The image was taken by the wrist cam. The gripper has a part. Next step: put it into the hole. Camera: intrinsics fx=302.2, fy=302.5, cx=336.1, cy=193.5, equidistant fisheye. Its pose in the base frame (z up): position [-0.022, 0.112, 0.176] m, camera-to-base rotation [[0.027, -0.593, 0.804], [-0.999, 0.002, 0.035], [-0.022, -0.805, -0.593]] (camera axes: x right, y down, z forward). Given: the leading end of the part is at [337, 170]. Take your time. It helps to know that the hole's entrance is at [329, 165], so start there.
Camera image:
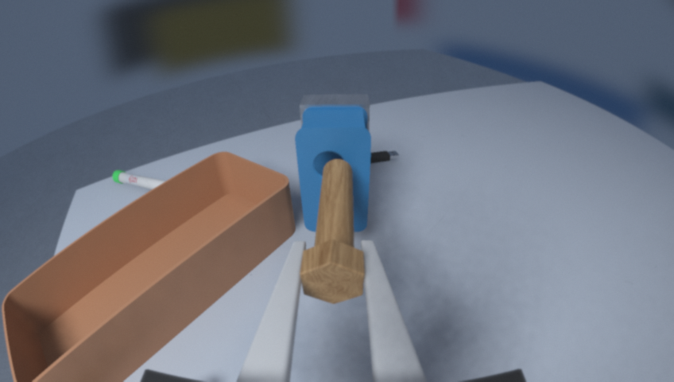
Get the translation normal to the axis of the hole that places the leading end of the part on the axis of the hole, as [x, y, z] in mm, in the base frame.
[0.0, 5.2, -0.3]

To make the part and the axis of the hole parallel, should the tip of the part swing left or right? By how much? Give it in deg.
0°

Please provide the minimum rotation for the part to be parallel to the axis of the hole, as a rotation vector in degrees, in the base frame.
[0, 0, 0]

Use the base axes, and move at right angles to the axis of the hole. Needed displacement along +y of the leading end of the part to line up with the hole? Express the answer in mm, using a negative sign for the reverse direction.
5
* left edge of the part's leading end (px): [326, 169]
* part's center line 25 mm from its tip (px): [336, 194]
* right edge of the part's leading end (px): [348, 170]
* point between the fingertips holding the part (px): [333, 243]
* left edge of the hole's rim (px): [314, 164]
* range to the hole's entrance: 18.8 cm
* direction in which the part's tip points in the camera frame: [0.03, -0.59, 0.80]
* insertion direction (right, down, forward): [0.03, -0.59, 0.80]
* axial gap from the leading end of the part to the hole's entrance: 6 mm
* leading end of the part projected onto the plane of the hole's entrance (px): [338, 165]
